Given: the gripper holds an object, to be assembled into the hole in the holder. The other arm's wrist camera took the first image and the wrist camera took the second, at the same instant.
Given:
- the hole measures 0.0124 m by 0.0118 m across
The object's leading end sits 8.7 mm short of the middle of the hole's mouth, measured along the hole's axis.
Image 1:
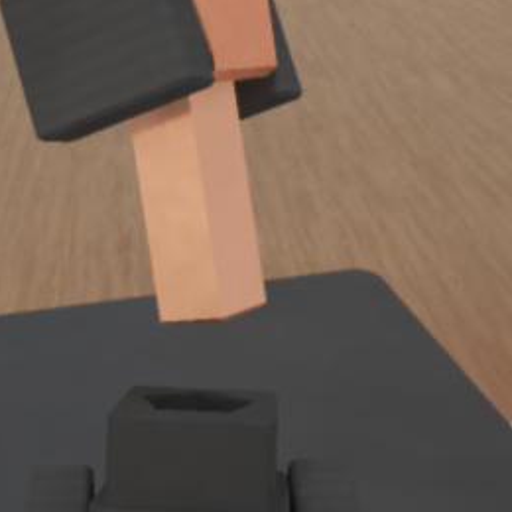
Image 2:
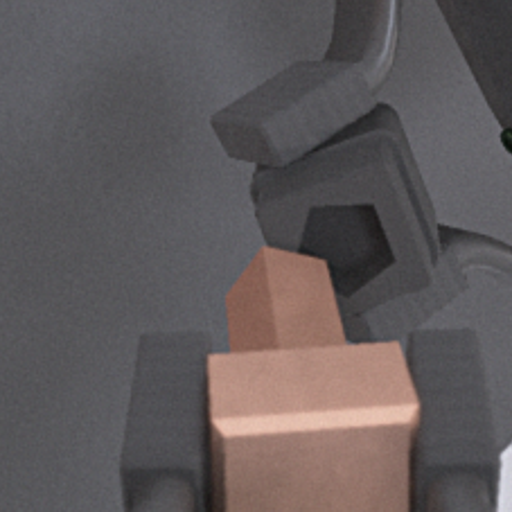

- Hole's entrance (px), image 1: (197,401)
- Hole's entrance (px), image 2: (344,247)
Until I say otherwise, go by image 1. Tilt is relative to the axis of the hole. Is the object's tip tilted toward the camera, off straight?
No.
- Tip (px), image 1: (210,313)
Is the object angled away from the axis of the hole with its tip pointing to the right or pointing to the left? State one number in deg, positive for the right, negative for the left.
+10
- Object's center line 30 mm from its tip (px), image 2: (308,454)
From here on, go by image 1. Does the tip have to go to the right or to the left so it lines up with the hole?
Left
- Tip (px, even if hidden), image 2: (280,290)
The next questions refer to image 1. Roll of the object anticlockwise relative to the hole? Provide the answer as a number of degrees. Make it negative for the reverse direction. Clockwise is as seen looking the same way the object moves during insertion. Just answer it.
-20
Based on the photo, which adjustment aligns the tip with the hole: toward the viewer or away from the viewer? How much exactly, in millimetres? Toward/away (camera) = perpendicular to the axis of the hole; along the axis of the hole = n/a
Toward, 7.3 mm
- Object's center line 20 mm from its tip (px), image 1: (184,137)
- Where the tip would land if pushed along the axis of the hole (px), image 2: (285,263)
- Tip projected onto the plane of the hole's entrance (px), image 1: (208,390)
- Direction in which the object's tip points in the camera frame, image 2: [-0.11, -0.26, 0.96]
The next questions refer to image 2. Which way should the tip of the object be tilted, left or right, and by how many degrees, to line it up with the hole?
Right, 10 degrees
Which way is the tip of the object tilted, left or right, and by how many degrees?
Left, 10 degrees
